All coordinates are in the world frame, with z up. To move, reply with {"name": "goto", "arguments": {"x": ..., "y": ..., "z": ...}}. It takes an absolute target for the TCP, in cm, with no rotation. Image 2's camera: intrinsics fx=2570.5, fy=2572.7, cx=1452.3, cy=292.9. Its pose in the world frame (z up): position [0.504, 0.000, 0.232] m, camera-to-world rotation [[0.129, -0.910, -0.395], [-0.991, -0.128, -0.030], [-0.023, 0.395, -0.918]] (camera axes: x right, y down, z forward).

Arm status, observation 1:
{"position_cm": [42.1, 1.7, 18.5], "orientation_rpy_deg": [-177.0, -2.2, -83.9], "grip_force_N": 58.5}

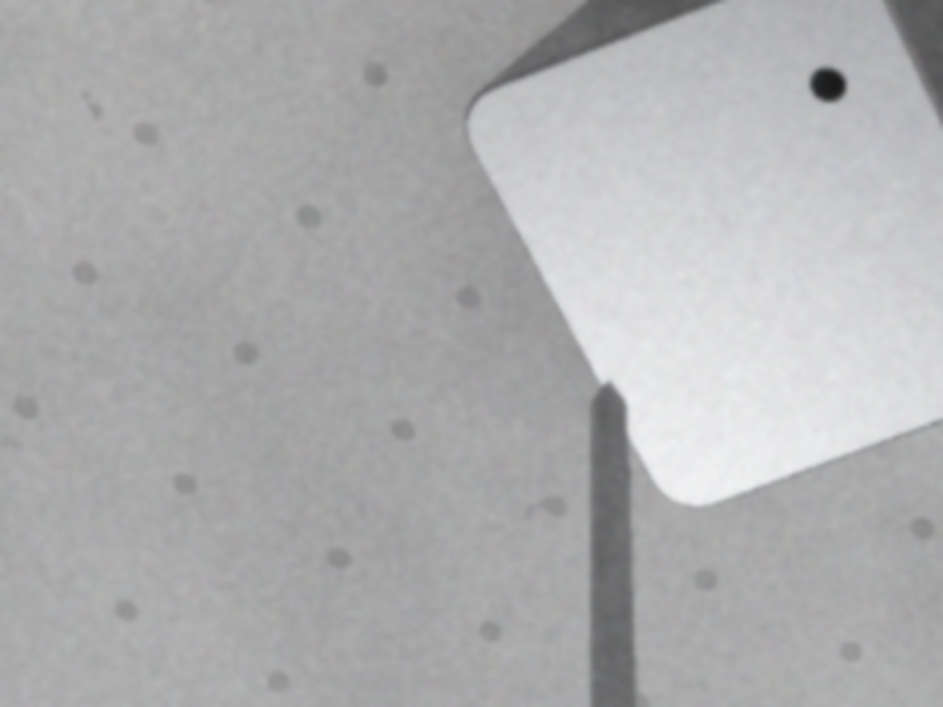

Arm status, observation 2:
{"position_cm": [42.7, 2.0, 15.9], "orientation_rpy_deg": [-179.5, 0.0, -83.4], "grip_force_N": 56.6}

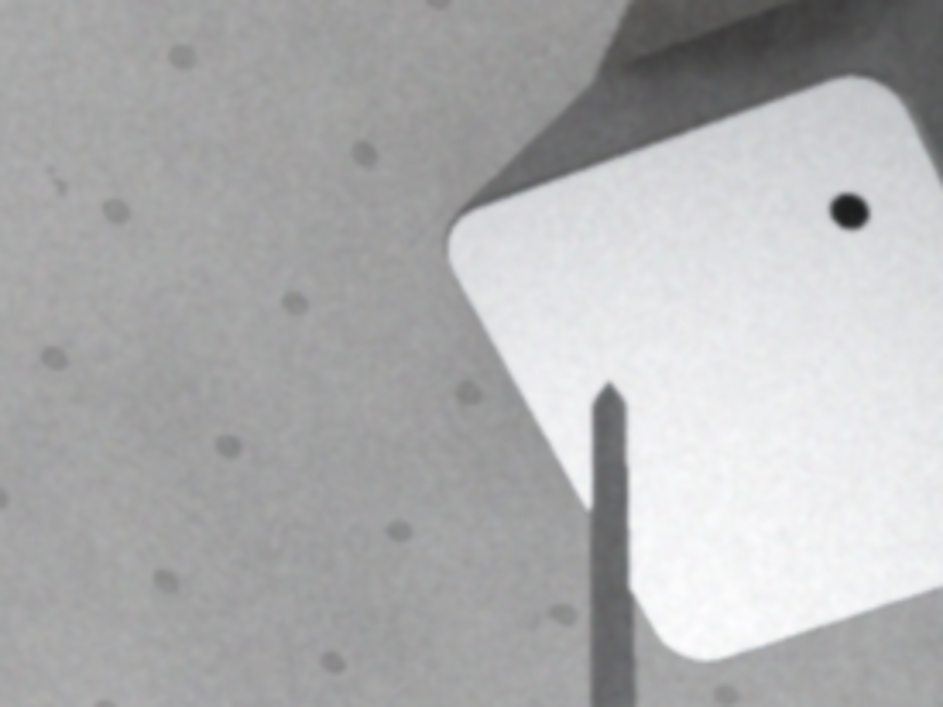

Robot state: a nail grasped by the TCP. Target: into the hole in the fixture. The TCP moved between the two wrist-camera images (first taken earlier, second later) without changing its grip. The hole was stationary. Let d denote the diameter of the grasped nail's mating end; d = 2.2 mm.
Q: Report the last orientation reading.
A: [-179.5, 0.0, -83.4]
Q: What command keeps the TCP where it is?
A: {"name": "goto", "arguments": {"x": 42.7, "y": 2.0, "z": 15.9}}
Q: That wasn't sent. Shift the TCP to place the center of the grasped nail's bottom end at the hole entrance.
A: {"name": "goto", "arguments": {"x": 42.8, "y": 1.2, "z": 13.1}}
